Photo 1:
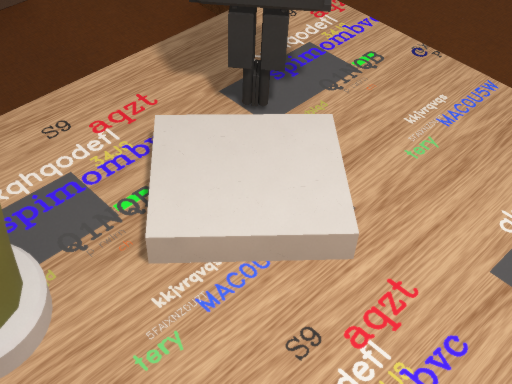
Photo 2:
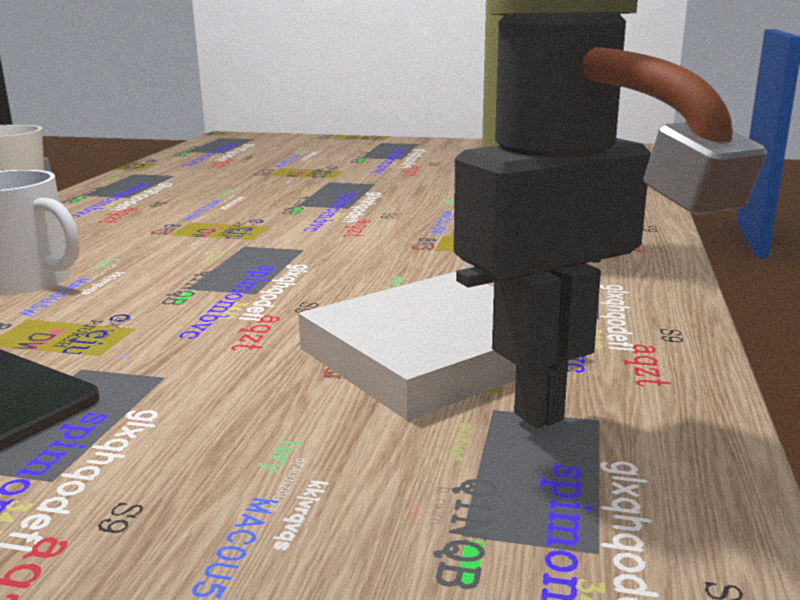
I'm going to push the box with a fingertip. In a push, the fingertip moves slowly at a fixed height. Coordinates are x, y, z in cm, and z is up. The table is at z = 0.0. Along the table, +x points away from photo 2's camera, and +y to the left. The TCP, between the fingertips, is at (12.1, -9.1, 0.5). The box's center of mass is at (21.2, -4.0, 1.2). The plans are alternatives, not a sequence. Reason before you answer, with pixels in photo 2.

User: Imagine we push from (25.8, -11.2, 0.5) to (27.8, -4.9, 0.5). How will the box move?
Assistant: Center of mass: (435, 335)
Path: (536, 316) to (443, 306)
Looking along the push, its line passes 6.6 cm right of the center of mass.
Pushing on the right turns it counterclockwise.
Answer: It slides, and turns counterclockwise by about 20° (seen from above).

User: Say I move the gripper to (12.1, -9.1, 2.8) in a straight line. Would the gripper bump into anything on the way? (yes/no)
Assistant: Path of the gripper's tip: (538, 416) to (541, 378)
Height above the table: 0.5 cm to 2.8 cm
Nothing is in the way.
Answer: no

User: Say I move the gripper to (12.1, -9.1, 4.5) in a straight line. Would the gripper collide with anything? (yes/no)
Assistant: Path of the gripper's tip: (538, 416) to (542, 347)
Height above the table: 0.5 cm to 4.5 cm
Nothing is in the way.
Answer: no
